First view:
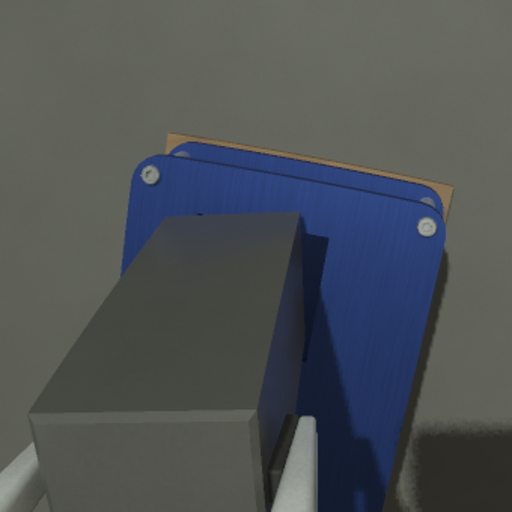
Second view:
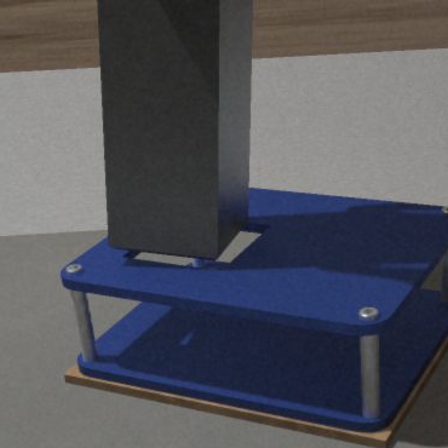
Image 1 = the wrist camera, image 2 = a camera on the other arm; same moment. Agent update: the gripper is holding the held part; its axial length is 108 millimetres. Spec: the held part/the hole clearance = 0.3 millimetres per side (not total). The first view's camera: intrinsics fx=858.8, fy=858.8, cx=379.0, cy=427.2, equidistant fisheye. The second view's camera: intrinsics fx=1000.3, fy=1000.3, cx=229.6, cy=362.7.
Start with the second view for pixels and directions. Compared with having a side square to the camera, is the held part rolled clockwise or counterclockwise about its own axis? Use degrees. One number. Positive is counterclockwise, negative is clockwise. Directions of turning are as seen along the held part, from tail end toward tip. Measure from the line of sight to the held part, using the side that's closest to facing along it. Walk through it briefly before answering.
Across its tip, its midline runs from (132, 231) to (229, 242)
Square to the camera, that would run from (129, 237) to (231, 236)
So it's rolled about 19° clockwise
Final answer: -19
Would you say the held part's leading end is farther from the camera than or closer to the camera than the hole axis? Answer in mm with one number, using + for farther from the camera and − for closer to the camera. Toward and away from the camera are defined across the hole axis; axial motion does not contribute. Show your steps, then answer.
The second view: tip at (180, 236), hole at (197, 240)
The first view: tip at (236, 276), hole at (252, 288)
Let g be the gap along the axis, d the offset away from the second view's camera, and s the offset to the right in the second view
s ≈ -5.2 mm
In the second view it looks 1.8 mm out along the axis: 0.92 g + 0.39 d = 1.8
In the first view it looks -0.4 mm out along the axis: 0.33 g - 0.79 d + 0.52 s = -0.4
Solving: g = 2.7 mm, d = -1.8 mm
Final answer: -1.8
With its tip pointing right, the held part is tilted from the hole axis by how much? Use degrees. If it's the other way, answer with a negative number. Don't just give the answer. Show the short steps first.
Tip at (180, 236)
50 mm back along its center line: (179, 77)
If it were straight, that would be at (161, 80)
The difference has a component of 18.0 px right
At about 3.39 px/mm, that's 18.0 / 3.39 = 5.3 mm
Its tail end leans asin(5.3 / 50) = 6° that way, so its tip points left
Final answer: -6
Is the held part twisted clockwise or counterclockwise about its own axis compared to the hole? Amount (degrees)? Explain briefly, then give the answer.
Across its tip, its midline runs from (132, 231) to (229, 242)
Matched to the hole, that would run from (137, 228) to (226, 245)
So it's rolled about 11° counterclockwise
Final answer: 11° counterclockwise
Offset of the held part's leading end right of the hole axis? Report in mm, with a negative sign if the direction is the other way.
-5.2
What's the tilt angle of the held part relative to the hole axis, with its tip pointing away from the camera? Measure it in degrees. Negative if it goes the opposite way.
-2
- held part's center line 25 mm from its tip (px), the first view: (223, 311)
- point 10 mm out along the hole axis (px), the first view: (245, 299)
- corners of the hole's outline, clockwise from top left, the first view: (197, 213), (329, 237), (306, 362), (181, 337)
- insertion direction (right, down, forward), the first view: [0.05, -0.42, 0.91]
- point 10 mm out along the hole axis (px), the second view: (194, 211)
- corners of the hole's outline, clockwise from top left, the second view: (121, 256), (177, 214), (271, 225), (220, 270)
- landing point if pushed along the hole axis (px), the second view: (181, 244)
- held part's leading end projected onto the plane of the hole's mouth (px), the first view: (239, 273)
